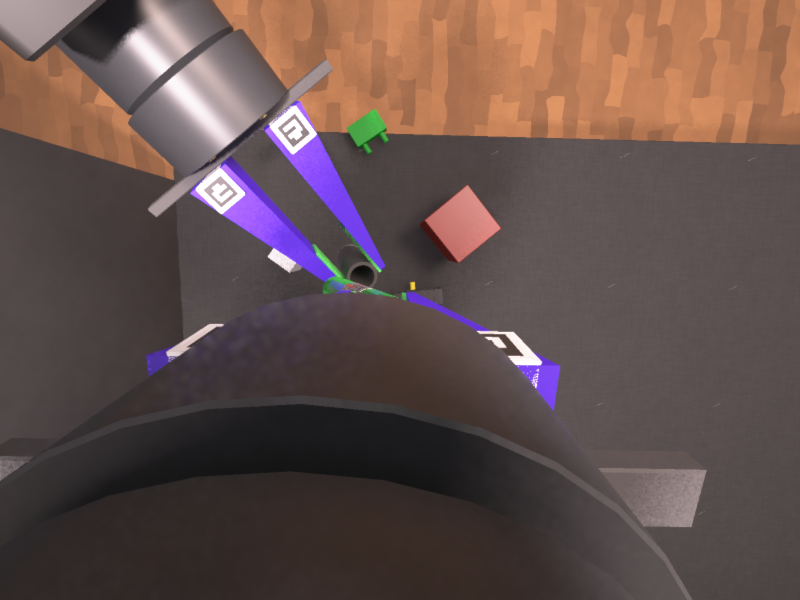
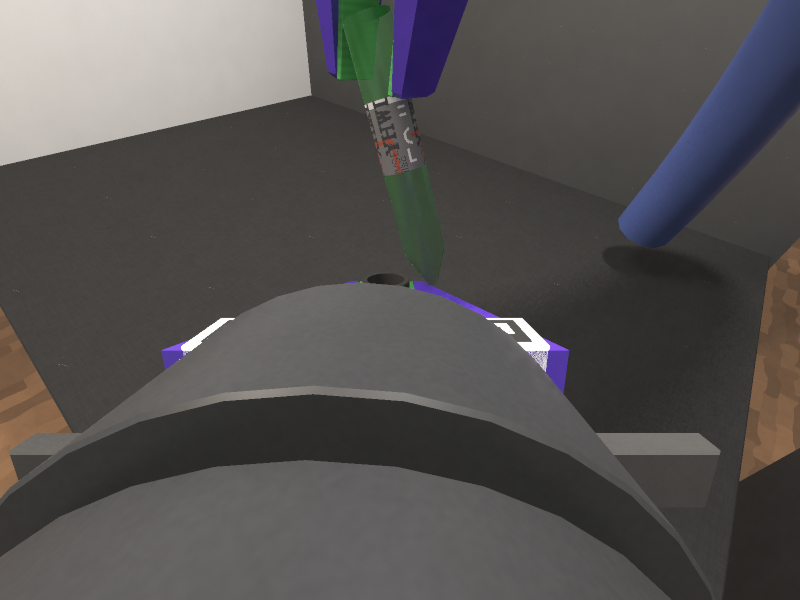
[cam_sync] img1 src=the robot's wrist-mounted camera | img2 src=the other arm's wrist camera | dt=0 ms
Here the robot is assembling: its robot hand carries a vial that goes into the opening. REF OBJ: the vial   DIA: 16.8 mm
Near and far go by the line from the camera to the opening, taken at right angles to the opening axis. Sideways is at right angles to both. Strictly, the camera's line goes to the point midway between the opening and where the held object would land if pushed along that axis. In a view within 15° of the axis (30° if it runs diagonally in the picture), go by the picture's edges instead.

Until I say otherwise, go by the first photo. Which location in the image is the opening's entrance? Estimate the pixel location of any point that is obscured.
[362, 277]
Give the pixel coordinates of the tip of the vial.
[329, 286]
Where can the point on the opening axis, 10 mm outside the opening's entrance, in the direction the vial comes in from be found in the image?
[365, 281]
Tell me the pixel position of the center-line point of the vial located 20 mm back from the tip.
[337, 290]
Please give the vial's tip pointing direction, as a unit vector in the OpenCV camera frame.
[-0.44, -0.15, 0.89]
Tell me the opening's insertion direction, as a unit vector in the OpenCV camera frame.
[-0.28, -0.36, 0.89]
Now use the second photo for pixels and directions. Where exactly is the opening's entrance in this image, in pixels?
[385, 279]
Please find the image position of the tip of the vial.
[432, 282]
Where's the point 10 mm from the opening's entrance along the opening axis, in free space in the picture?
[385, 258]
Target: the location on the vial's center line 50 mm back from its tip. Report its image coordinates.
[404, 167]
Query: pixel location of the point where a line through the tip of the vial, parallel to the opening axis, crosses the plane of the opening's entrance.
[432, 287]
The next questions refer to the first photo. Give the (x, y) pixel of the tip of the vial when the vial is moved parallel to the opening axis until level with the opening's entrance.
[328, 285]
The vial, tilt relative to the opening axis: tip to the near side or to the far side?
Far side
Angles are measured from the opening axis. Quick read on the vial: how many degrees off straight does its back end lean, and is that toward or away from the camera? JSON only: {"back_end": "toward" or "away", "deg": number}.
{"back_end": "toward", "deg": 7.5}
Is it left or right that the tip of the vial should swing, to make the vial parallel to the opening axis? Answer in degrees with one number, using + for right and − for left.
13.4
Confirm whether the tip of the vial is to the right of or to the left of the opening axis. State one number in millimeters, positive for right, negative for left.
-23.4
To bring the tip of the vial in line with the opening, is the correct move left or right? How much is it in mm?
Right, 23.4 mm
